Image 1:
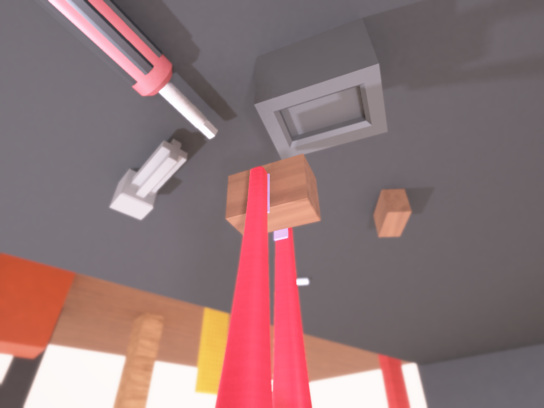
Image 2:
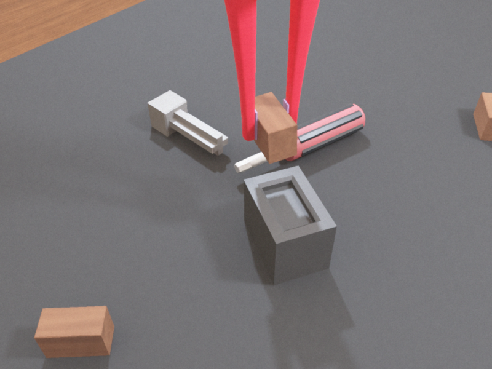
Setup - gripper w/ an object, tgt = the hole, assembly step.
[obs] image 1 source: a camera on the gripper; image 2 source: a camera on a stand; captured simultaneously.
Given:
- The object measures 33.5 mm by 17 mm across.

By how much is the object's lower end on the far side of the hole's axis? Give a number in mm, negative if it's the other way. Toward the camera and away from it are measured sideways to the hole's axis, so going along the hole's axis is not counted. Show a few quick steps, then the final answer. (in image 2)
Image 2: leading end at (271, 142), hole at (288, 201)
Image 1: leading end at (272, 176), hole at (323, 118)
Let g be the gap along the axis, d the offset away from image 2's camera, and s the offset to the right in image 2
s ≈ -11.8 mm
In image 2 it looks 33.7 mm out along the axis: 0.69 g + 0.73 d + 0.02 s = 33.7
In image 1 it looks -25.0 mm across the axis (right is positive): -0.95 d + 0.3 s = -25.0
Solving: g = 25.3 mm, d = 22.6 mm
Answer: 22.6

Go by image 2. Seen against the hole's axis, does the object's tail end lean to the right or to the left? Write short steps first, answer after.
Leading end at (271, 142)
20 mm back along its center line: (269, 114)
If it were straight, that would be at (272, 114)
The difference has a component of 2.0 px to the left
At about 1.81 px/mm, that's 2.0 / 1.81 = 1.1 mm
Its tail end leans asin(1.1 / 20) = 3° that way, so its leading end points to the right
Answer: Left

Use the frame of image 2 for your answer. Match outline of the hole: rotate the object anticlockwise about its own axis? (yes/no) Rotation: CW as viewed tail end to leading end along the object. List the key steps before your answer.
Across its leading end, its midline runs from (257, 146) to (284, 137)
Matched to the hole, that would run from (257, 146) to (284, 138)
So it's rolled about 2° anticlockwise
Answer: No

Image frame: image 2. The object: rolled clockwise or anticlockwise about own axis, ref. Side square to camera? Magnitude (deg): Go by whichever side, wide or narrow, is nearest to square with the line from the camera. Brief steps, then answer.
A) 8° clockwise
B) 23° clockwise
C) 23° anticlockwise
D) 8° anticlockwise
Across its leading end, its midline runs from (257, 146) to (284, 137)
Square to the camera, that would run from (256, 142) to (285, 141)
So it's rolled about 23° anticlockwise
Answer: C

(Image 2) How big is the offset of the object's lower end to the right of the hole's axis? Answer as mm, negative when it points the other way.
-11.8

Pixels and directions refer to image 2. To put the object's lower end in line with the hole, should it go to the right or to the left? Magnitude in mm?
Right, 11.8 mm

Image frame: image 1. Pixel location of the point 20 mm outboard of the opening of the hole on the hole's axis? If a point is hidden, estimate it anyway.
(328, 149)

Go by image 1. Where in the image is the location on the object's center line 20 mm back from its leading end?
(273, 215)

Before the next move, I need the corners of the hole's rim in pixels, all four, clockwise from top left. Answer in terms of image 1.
(279, 113), (360, 88), (366, 123), (292, 144)

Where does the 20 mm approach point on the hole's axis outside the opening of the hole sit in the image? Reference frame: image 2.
(289, 177)

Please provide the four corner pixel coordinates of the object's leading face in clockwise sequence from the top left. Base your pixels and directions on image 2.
(246, 129), (272, 121), (297, 155), (269, 164)

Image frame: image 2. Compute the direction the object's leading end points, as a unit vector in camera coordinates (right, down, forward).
[0.06, 0.70, 0.72]

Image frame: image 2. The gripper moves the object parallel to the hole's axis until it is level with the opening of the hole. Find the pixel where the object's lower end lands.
(269, 174)

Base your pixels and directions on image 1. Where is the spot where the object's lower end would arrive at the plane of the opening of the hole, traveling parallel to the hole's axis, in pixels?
(272, 136)

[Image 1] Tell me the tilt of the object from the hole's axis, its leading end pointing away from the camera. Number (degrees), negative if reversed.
-3

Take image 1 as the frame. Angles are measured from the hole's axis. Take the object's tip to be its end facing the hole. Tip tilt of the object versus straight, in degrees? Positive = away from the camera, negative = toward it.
-3°
